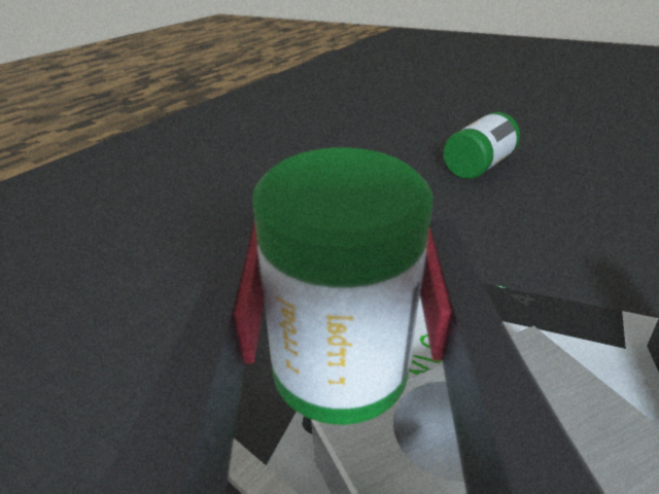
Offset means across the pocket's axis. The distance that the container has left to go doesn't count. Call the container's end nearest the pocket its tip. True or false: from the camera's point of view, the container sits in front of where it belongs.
True
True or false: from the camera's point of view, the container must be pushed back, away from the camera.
True
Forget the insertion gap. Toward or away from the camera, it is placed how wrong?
Too much toward the camera
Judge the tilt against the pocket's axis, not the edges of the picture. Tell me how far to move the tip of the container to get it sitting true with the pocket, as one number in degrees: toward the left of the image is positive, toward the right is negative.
-2°
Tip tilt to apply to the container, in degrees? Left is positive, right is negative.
-2°
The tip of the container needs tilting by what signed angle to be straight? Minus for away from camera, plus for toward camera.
+4°
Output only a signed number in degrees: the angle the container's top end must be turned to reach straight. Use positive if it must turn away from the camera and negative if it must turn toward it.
4
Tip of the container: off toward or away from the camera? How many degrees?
Away, 4°
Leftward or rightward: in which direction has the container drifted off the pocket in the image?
Leftward
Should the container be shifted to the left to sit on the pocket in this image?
No
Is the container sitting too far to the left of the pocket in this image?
Yes
